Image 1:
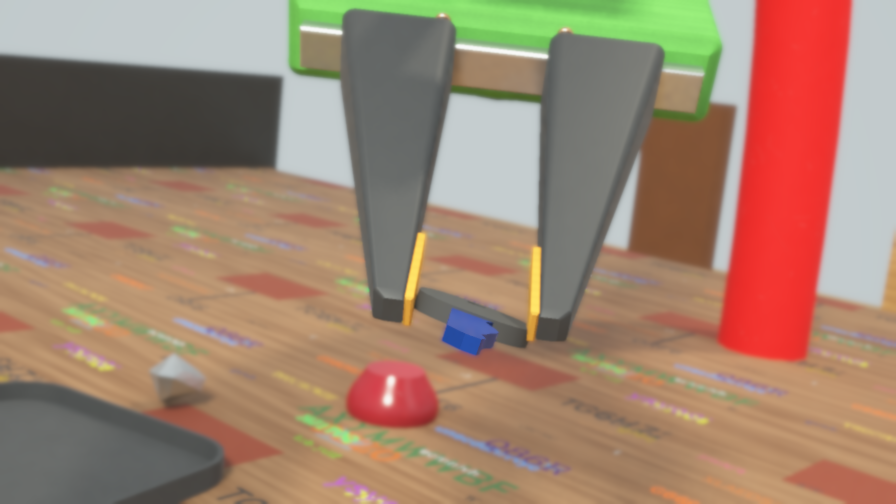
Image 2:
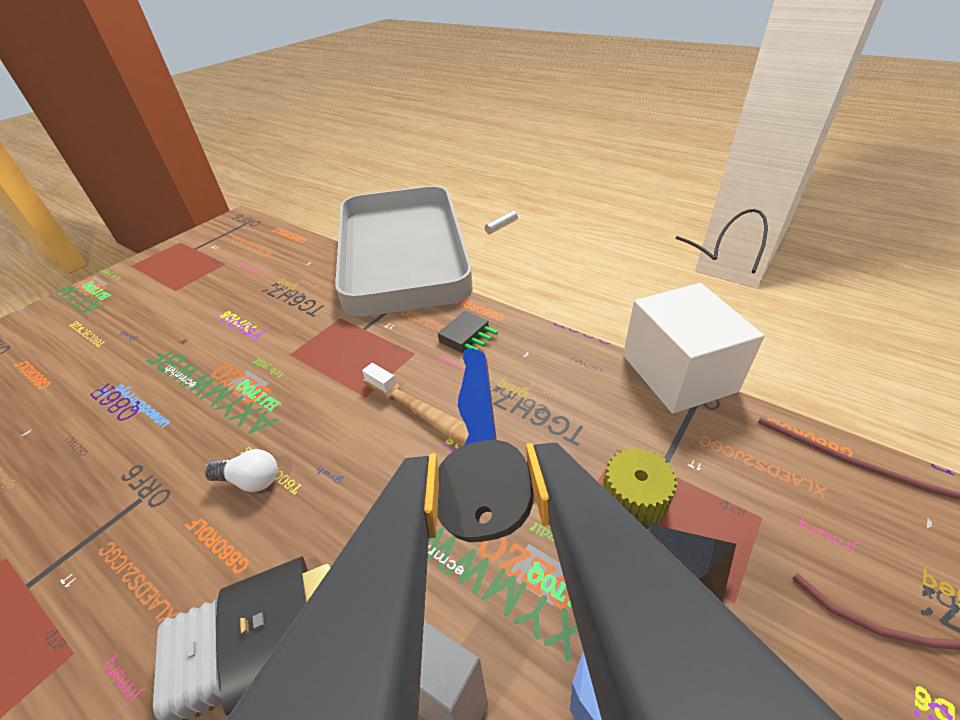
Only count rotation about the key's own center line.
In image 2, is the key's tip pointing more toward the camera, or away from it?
Away

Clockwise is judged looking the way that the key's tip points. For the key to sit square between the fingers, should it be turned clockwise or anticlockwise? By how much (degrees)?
Clockwise, 12.9 deg
